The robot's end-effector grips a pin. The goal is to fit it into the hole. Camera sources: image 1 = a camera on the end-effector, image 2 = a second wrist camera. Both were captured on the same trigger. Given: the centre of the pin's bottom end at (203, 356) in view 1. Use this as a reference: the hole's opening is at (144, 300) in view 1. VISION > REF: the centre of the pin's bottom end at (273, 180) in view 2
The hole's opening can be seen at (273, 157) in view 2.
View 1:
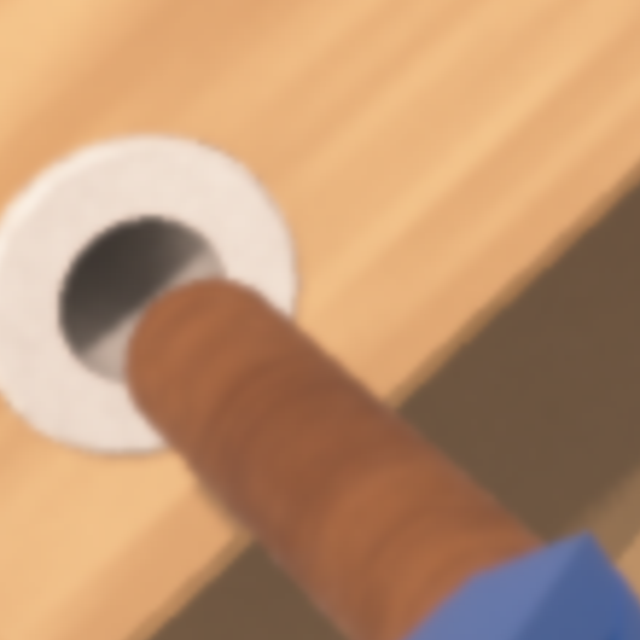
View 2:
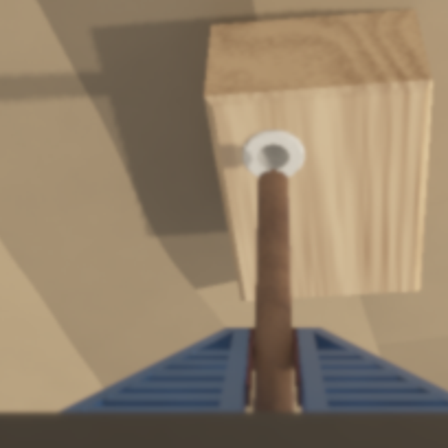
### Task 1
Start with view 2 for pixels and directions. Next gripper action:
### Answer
It's lined up and straight, so guide it straight in.

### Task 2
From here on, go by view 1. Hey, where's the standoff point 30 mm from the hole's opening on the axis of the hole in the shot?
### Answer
(388, 538)

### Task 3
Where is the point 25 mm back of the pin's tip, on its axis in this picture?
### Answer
(420, 567)

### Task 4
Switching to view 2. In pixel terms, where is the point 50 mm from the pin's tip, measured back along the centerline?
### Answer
(273, 360)

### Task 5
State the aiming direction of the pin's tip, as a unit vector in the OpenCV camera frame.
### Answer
[0.00, -0.70, 0.71]

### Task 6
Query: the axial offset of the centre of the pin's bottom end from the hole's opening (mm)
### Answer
8 mm

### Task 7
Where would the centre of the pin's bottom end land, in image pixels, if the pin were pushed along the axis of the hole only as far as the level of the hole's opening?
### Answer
(273, 157)

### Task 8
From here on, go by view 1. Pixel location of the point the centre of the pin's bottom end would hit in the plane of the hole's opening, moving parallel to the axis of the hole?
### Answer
(146, 300)

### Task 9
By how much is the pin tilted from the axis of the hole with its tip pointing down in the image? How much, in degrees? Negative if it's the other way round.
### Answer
0

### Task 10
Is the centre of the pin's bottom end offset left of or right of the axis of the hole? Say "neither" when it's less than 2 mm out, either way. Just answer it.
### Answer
neither
